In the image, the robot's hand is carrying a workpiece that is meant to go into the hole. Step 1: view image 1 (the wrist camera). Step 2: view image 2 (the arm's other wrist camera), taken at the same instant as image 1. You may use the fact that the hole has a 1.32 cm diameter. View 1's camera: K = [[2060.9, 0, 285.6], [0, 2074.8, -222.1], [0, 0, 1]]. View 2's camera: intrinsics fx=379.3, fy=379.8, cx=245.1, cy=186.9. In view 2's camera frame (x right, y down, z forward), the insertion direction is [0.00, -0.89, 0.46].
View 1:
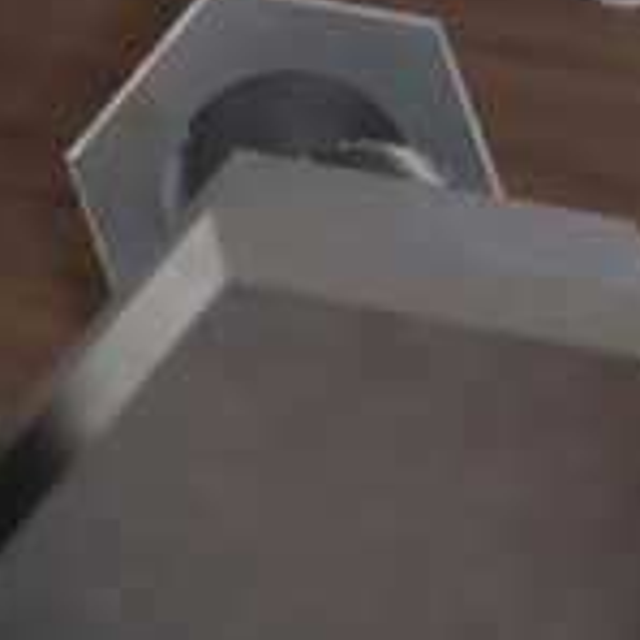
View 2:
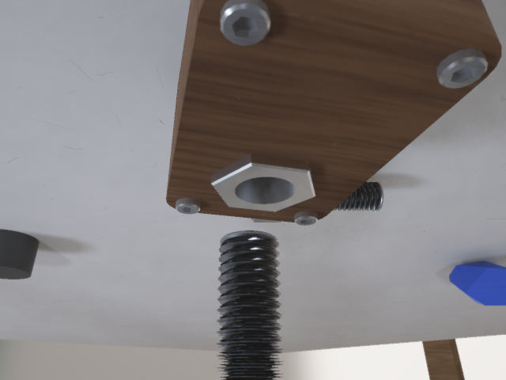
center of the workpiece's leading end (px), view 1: (365, 269)
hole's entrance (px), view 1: (291, 200)
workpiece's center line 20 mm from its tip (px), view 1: (368, 371)
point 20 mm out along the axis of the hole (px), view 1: (277, 271)
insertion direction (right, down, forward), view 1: [0.03, 0.06, 1.00]
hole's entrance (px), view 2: (264, 191)
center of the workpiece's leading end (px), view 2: (248, 240)
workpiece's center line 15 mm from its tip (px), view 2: (249, 319)
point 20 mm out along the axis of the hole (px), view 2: (267, 284)
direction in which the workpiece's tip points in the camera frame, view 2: [0.00, -0.89, 0.46]
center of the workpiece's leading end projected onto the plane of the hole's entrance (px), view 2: (248, 187)
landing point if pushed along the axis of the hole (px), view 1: (363, 227)
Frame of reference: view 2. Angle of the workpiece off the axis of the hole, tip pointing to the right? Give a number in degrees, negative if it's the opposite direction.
0
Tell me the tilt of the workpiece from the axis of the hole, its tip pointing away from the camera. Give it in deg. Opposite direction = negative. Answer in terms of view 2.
0
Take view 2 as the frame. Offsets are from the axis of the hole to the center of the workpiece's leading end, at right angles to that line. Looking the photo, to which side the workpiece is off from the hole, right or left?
Left
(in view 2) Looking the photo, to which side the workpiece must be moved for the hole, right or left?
Right
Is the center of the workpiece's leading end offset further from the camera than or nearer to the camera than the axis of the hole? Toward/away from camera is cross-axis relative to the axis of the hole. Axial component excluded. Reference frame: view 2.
nearer
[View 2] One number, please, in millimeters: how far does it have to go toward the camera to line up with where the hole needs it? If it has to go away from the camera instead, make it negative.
-2 mm
